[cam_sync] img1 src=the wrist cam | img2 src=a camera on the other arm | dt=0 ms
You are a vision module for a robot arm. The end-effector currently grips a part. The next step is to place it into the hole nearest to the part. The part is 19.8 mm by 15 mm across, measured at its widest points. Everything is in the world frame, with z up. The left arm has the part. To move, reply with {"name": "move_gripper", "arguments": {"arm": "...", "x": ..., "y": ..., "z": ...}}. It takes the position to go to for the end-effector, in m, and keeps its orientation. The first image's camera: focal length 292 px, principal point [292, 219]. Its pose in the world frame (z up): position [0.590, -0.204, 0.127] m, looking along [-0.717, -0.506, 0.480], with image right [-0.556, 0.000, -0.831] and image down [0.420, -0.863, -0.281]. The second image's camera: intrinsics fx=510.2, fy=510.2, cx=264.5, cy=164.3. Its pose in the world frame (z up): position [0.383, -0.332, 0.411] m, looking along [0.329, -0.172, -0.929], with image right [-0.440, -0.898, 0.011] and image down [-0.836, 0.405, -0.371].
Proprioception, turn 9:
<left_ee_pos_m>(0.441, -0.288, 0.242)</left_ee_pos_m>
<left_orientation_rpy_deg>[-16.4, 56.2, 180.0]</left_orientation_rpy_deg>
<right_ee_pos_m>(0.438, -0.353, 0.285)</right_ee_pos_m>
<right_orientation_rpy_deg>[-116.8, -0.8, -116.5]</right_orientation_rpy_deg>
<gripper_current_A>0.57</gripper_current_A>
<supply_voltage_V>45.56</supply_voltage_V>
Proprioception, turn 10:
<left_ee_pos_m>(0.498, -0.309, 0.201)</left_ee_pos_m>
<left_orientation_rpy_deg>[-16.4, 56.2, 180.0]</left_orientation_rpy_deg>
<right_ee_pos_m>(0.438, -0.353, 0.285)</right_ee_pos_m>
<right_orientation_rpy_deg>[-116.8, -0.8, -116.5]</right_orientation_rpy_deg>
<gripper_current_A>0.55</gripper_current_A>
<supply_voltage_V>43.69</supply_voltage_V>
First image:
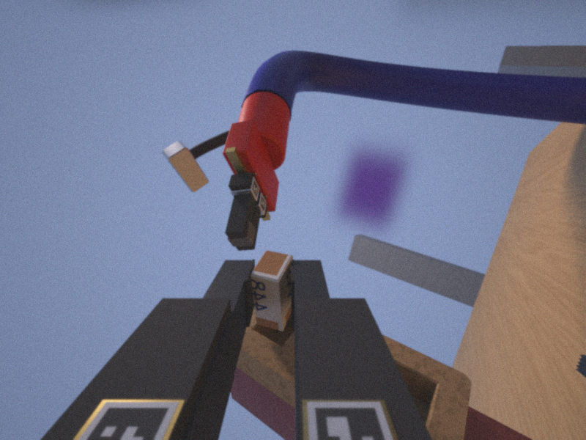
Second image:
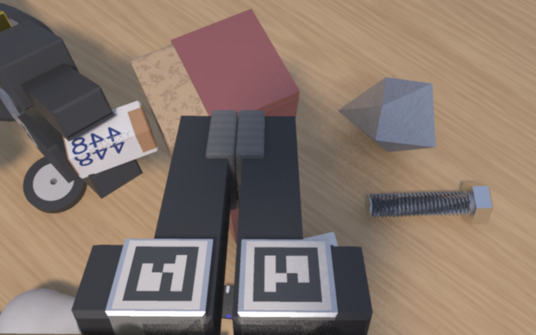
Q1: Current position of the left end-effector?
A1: (0.498, -0.309, 0.201)
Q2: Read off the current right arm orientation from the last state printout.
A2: [-116.8, -0.8, -116.5]
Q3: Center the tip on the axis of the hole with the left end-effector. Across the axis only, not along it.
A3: {"name": "move_gripper", "arguments": {"arm": "left", "x": 0.498, "y": -0.309, "z": 0.198}}
